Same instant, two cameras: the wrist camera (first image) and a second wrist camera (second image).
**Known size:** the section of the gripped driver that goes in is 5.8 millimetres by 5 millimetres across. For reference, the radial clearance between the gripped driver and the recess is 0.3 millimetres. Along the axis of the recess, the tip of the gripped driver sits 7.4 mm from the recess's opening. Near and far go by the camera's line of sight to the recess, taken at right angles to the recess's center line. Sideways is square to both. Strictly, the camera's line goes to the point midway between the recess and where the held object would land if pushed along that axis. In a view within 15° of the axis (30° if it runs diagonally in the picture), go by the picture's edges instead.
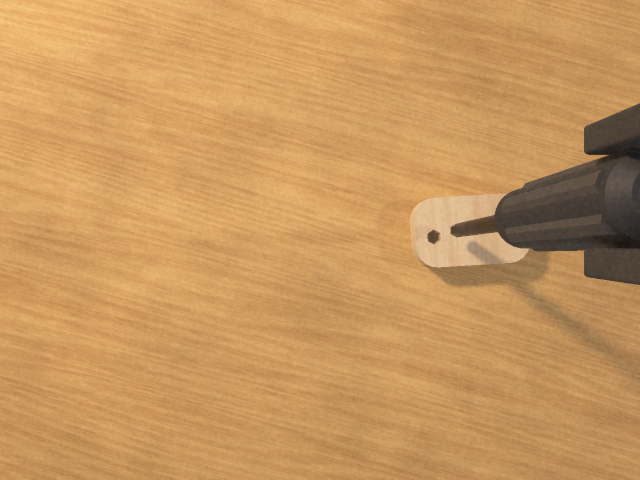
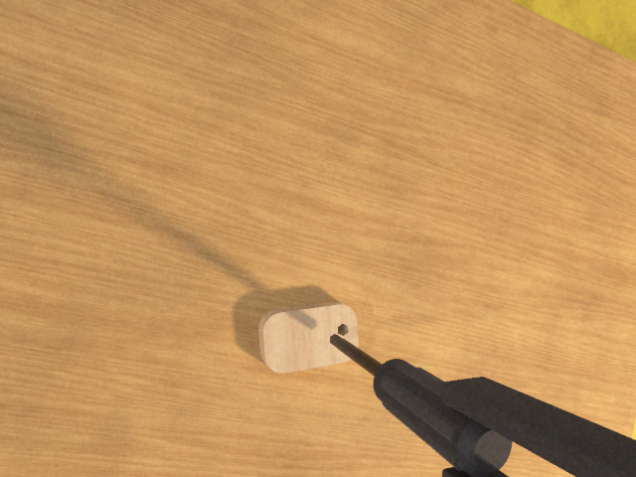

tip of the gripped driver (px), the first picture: (456, 230)
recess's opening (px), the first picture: (434, 237)
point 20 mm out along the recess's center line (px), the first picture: (445, 236)
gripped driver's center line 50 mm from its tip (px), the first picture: (502, 222)
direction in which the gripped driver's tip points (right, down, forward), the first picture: [-0.03, 0.04, 1.00]
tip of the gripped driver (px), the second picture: (334, 339)
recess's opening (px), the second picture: (342, 329)
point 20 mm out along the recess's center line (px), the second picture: (358, 337)
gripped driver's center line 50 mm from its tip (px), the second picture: (376, 368)
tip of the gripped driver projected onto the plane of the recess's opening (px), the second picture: (329, 336)
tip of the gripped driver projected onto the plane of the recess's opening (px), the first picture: (451, 230)
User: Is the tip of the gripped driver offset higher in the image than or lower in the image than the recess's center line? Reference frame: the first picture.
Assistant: higher
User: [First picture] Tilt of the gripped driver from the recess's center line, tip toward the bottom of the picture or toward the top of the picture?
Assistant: down
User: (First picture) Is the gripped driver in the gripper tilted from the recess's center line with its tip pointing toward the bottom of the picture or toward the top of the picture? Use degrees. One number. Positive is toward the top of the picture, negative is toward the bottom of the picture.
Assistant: -1.7
